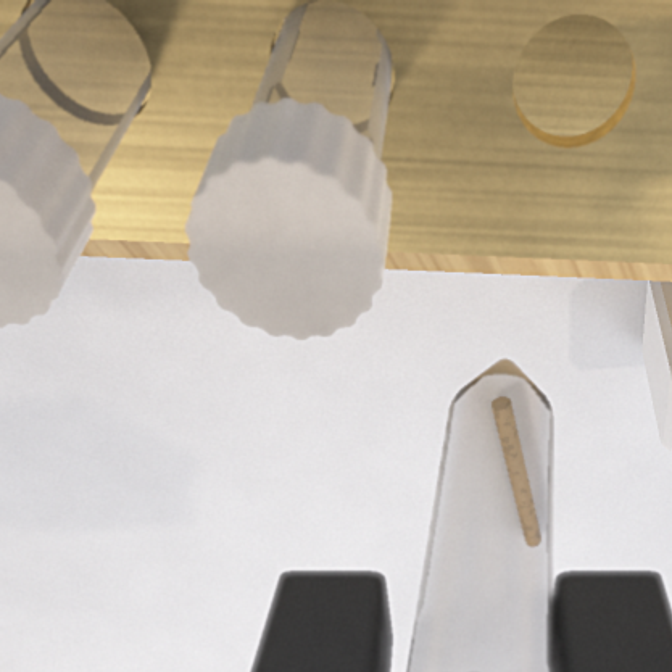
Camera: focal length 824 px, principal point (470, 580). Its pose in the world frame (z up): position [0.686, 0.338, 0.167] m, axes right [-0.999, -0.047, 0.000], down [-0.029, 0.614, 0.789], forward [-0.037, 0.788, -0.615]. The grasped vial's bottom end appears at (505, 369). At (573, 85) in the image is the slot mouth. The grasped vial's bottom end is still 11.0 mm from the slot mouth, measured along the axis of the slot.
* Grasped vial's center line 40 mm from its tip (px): (483, 622)
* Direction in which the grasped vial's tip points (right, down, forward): [0.07, -0.71, 0.70]
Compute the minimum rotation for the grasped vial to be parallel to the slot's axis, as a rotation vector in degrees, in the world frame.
[-6, -5, 0]
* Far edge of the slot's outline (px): (576, 147)
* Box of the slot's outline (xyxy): [512, 14, 635, 147]
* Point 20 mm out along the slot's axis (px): (591, 182)
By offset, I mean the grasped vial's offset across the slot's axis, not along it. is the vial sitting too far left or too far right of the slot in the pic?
too far left
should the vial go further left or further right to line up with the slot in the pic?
further right
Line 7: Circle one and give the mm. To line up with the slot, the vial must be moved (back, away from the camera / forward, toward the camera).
Forward, toward the camera, 26 mm
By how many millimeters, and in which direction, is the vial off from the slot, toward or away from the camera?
26 mm away from the camera
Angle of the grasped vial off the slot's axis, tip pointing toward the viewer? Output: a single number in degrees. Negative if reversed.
-7
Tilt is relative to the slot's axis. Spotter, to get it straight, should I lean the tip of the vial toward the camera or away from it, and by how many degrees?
Toward the camera, 7°
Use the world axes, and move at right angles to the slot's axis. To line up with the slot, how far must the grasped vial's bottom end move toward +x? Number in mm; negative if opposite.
-5
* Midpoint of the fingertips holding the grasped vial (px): (470, 609)
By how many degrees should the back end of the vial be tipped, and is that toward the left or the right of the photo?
3°, toward the right.
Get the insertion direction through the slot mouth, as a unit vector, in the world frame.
[0.00, 0.00, -1.00]
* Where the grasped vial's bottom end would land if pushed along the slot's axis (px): (502, 314)
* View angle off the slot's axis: 22°
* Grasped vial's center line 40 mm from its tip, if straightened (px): (516, 653)
